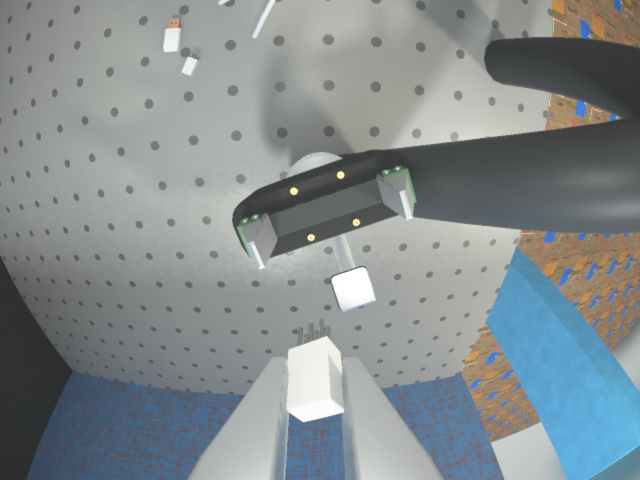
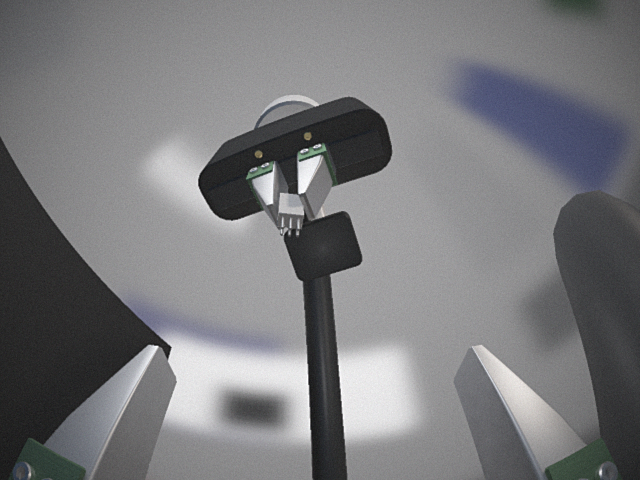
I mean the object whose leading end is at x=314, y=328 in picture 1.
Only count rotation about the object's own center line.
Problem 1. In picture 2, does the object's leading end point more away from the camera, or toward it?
toward

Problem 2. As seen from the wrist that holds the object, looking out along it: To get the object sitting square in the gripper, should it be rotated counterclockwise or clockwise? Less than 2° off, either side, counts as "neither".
clockwise

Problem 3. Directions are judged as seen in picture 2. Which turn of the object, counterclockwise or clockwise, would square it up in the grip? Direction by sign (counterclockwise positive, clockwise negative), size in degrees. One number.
29
